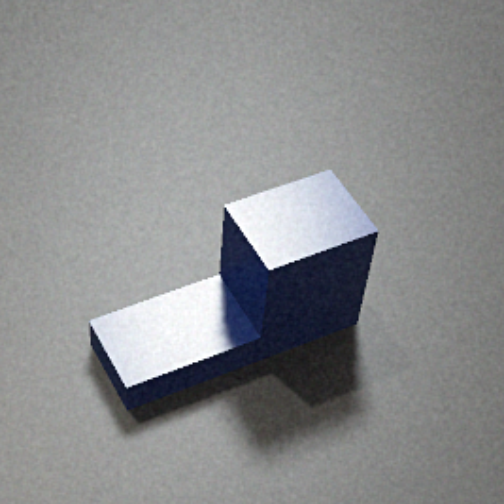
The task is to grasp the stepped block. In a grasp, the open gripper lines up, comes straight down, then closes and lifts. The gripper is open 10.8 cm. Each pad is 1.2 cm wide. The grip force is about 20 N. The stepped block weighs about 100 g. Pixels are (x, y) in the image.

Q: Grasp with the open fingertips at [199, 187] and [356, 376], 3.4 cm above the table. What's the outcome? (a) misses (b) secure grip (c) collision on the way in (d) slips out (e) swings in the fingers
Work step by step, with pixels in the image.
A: Way in: clear.
The fingers overlap it by 2.0 cm from their tips.
Width at the pads: 3.5 cm
Once gripped, the pads press on it head-on.
Weight: about 100 g
Center of mass: [262, 286], 0.1 cm horizontally from the middle of where it's gripped
The pads can hold that.
Answer: b
